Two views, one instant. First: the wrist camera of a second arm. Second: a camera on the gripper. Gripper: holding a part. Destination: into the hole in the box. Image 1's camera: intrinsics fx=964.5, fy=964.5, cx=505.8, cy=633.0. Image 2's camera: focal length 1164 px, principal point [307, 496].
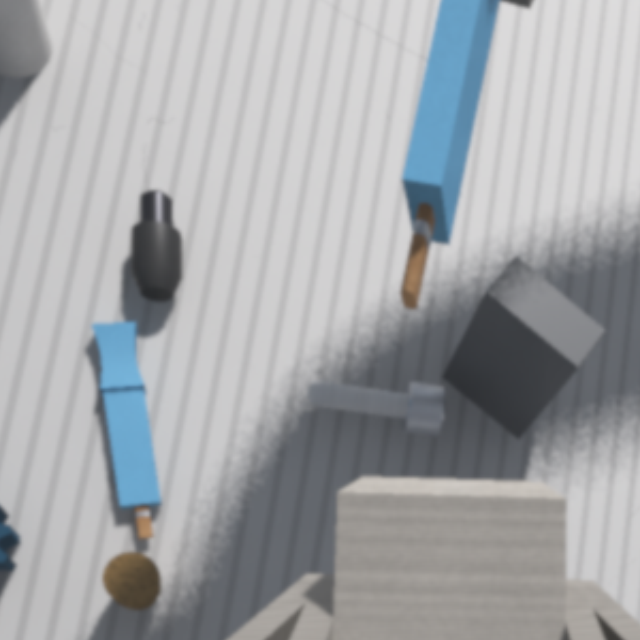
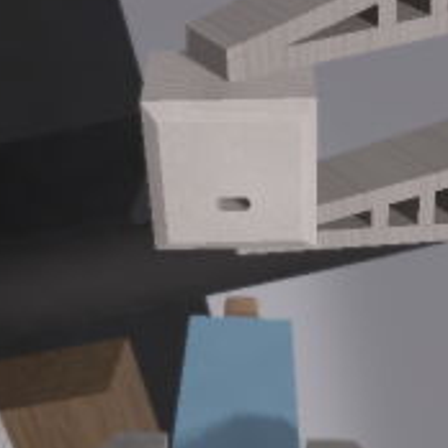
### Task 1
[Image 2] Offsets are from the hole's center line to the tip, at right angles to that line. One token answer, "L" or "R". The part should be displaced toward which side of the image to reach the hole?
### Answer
L
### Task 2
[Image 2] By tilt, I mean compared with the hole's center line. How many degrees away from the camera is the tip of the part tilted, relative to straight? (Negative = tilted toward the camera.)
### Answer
10°
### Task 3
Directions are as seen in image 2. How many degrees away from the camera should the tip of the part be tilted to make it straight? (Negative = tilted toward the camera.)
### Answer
-10°
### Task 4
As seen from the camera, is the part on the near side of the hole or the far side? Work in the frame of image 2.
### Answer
far
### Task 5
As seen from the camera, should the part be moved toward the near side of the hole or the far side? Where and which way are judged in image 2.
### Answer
near
